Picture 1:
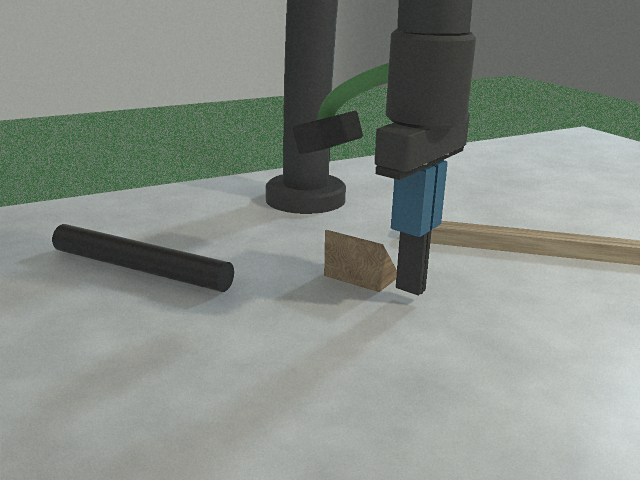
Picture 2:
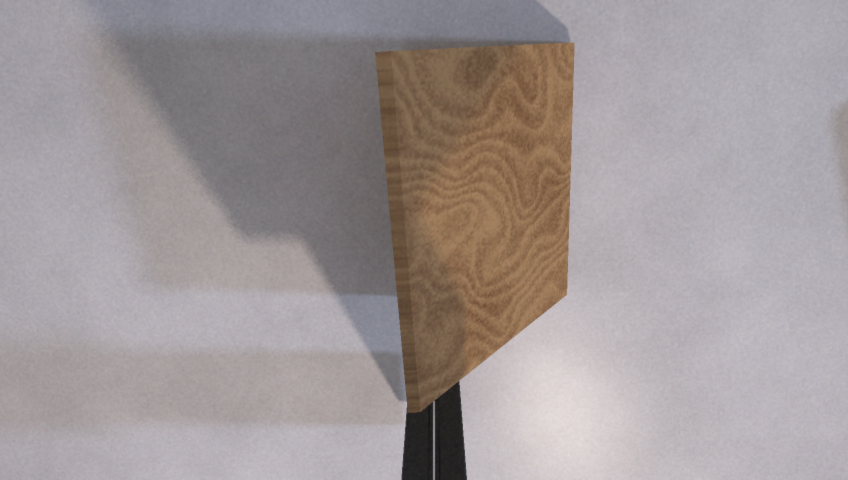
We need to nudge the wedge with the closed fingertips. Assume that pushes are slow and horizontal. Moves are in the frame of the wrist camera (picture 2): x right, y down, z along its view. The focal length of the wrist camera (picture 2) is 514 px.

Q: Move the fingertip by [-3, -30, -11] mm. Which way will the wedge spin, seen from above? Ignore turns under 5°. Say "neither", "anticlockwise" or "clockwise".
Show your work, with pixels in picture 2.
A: The push goes from [434, 412] to [419, 289].
In picture 2, it goes mostly up.
The center of mass is at [468, 199]. Projected to the push's height, it's at [466, 191].
The push's line passes left of the center of mass.
Pushing up, left of the center of mass, turns it clockwise.
Answer: clockwise
